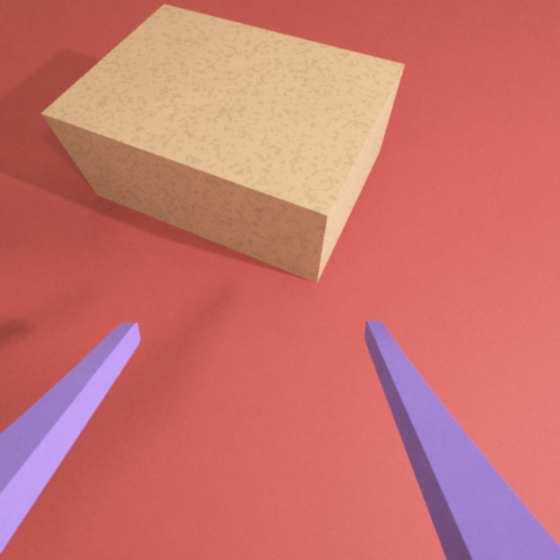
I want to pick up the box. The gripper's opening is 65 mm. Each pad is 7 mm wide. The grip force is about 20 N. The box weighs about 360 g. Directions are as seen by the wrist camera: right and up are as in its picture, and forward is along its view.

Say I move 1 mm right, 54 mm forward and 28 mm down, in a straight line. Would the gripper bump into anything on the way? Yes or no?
No

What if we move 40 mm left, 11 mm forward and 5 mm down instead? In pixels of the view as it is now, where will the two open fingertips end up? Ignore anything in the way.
[25, 341] and [229, 339]

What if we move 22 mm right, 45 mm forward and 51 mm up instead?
[234, 192] and [393, 189]

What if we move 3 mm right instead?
[147, 330] and [373, 329]

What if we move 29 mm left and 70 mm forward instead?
[134, 310] and [269, 309]

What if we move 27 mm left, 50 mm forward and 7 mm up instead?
[121, 299] and [273, 297]

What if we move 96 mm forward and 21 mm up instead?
[206, 267] and [324, 266]

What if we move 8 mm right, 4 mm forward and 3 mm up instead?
[169, 319] and [388, 317]

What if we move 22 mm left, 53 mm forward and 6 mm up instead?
[136, 300] and [285, 298]
